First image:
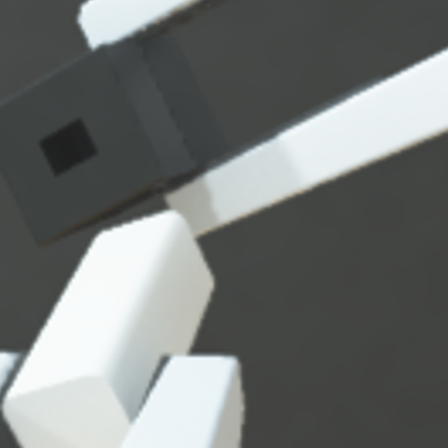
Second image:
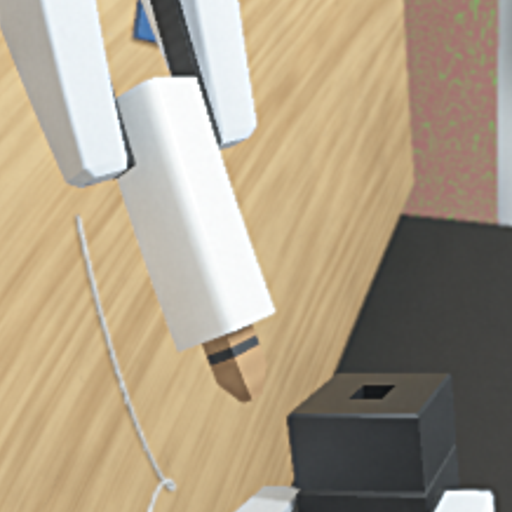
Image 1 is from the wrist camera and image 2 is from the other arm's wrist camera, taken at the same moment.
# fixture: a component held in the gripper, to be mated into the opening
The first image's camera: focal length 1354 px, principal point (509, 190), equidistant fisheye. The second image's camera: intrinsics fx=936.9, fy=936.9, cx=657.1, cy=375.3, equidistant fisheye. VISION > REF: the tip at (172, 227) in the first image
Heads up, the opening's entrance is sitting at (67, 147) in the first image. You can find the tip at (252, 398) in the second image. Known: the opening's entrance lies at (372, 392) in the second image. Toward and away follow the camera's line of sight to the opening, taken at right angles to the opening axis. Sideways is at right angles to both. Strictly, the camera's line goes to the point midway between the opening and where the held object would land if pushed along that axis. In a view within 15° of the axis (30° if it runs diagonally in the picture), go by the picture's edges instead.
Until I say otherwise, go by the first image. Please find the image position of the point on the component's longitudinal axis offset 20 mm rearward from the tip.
(131, 312)
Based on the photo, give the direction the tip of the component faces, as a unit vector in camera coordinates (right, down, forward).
[-0.01, -0.41, 0.91]
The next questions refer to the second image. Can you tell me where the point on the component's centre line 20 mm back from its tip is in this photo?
(197, 254)
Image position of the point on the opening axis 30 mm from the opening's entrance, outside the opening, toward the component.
(358, 167)
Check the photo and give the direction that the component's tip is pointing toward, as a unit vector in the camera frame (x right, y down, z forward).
[0.30, 0.92, 0.24]
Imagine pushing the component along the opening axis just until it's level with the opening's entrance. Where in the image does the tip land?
(253, 409)
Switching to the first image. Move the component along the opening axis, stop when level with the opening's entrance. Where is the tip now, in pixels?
(176, 224)
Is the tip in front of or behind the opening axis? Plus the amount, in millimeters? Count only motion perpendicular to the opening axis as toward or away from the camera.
10 mm in front
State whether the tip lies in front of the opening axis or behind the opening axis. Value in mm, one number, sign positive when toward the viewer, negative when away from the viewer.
10
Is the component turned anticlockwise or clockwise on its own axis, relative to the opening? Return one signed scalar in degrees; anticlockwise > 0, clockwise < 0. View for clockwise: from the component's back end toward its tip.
-9
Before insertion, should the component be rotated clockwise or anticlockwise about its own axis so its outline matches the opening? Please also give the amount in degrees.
9° anticlockwise
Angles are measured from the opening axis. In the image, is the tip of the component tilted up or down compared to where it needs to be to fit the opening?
up
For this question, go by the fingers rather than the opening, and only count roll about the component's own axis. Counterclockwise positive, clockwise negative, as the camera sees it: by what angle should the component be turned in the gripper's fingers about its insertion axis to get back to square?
-18°
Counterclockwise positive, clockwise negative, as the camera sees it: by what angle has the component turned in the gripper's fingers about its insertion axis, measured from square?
18°
